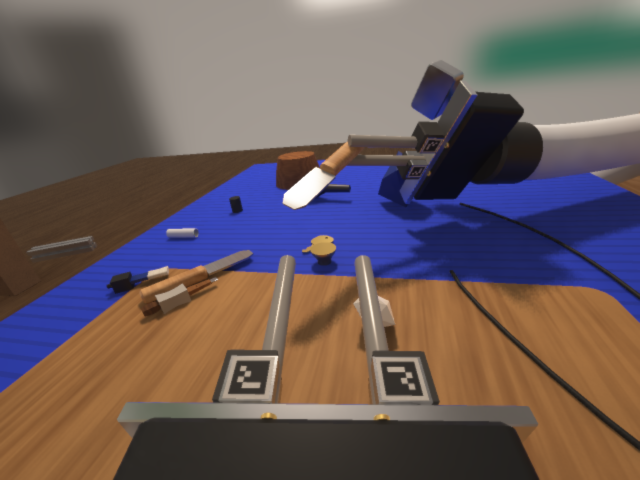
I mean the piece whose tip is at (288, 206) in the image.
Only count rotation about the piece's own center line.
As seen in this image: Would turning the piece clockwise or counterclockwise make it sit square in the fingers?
clockwise
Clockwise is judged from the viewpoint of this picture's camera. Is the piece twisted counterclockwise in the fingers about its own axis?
yes
